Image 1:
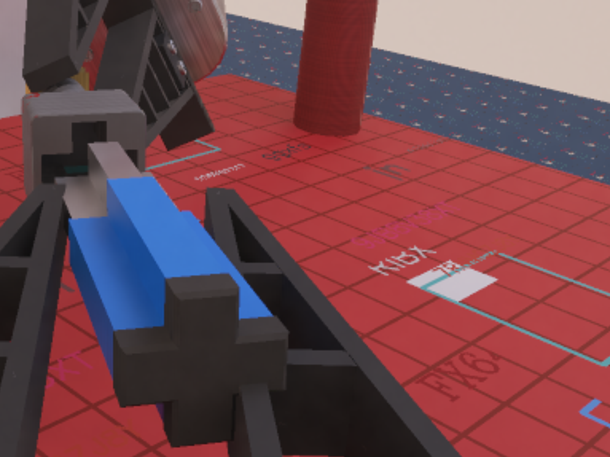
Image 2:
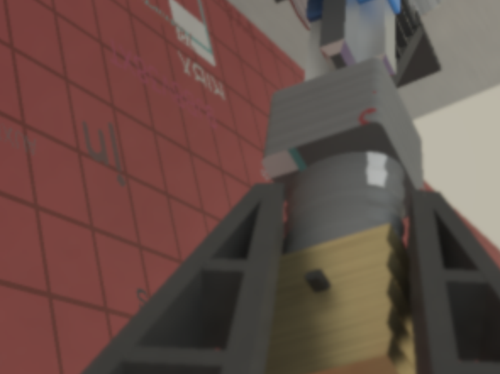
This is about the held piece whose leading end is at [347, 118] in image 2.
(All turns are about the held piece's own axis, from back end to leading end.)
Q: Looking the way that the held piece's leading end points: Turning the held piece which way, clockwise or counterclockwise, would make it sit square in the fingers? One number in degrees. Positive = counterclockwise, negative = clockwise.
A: -26

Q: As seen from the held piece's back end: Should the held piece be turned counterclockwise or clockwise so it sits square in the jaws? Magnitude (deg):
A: Clockwise, 26°

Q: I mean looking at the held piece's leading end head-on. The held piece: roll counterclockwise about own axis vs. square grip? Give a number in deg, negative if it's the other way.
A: -26

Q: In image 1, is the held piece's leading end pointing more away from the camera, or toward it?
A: Toward
